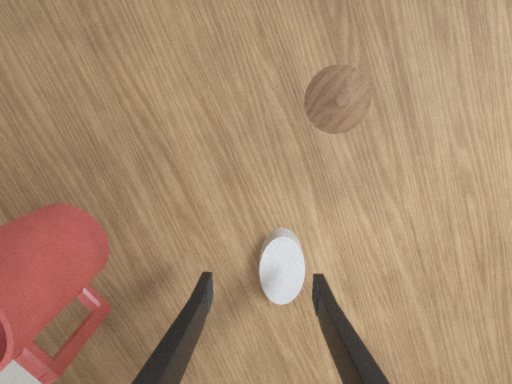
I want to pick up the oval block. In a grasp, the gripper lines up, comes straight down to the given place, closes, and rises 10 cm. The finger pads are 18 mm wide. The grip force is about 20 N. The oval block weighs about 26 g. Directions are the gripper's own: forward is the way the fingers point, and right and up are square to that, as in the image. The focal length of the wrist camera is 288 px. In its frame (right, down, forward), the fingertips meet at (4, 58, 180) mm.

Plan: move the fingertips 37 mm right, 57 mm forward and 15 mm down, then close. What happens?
A finger hits the oval block on the way in.

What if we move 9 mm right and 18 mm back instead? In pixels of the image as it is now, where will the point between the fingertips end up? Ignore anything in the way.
(279, 304)

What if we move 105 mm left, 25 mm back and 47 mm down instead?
(85, 376)
